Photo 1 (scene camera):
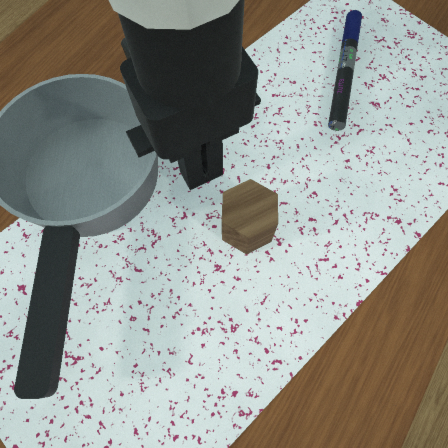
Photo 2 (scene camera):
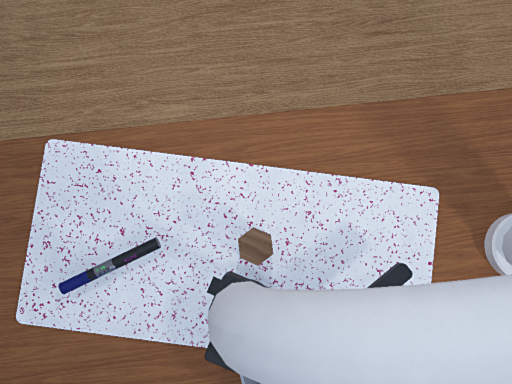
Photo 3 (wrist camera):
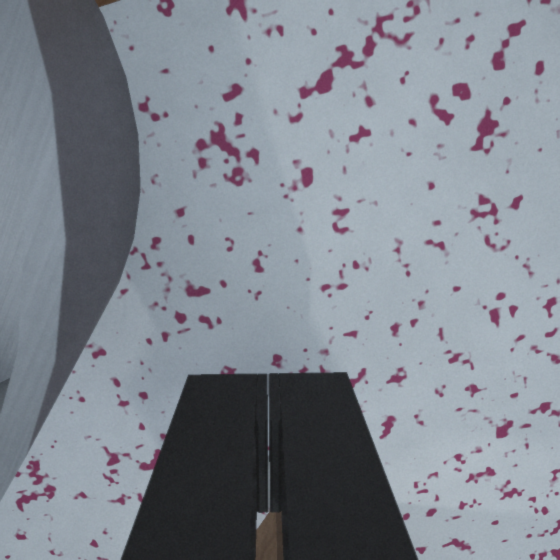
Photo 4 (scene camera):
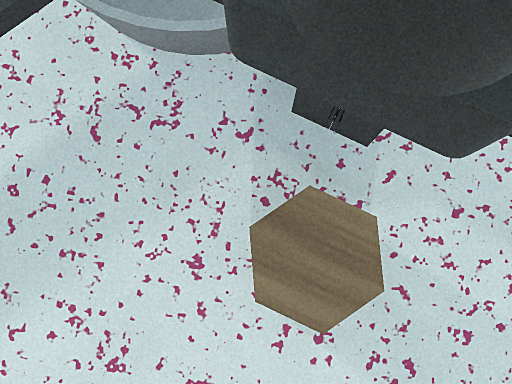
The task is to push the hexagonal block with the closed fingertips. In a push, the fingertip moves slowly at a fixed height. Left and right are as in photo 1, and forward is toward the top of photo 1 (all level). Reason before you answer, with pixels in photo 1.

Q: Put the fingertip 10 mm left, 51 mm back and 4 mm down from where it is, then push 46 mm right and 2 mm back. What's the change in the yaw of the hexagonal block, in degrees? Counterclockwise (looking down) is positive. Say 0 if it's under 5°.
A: Center of mass: (248, 218)
Path: (189, 231) to (244, 233)
Looking along the push, its line passes 9 mm right of the center of mass.
Pushing on the right turns it counterclockwise.
Answer: 32
